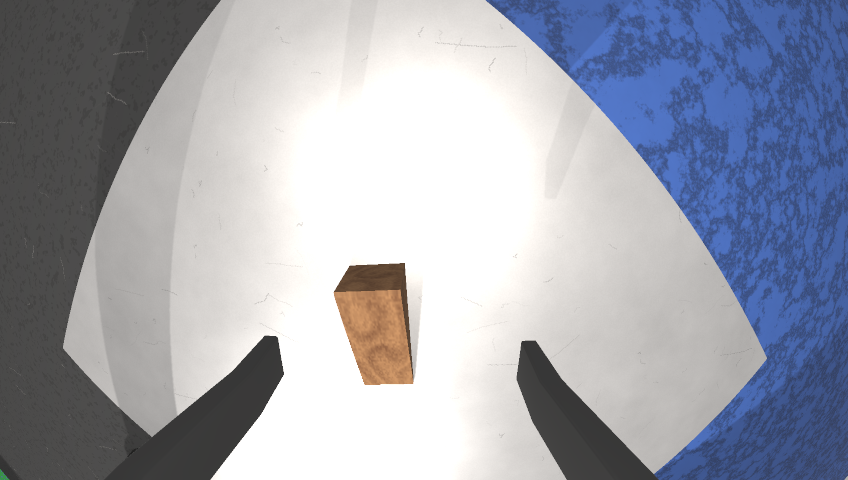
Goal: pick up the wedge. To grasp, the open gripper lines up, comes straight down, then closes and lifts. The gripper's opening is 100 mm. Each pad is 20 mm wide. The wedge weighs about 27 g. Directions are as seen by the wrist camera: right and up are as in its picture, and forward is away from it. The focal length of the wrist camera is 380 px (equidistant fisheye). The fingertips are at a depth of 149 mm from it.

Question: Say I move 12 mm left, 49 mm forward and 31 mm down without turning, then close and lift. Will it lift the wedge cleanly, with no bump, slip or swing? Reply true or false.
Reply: false

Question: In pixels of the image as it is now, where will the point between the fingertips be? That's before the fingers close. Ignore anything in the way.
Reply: (382, 387)

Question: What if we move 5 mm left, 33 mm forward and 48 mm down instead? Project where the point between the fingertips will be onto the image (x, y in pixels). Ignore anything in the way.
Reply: (394, 427)

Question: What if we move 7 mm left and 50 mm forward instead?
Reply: (391, 333)

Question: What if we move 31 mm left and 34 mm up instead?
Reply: (321, 279)

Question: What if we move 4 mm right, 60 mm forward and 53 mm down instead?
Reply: (412, 413)

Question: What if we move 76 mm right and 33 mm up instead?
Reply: (581, 280)

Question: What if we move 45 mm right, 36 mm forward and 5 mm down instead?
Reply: (491, 349)

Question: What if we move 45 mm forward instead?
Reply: (403, 335)
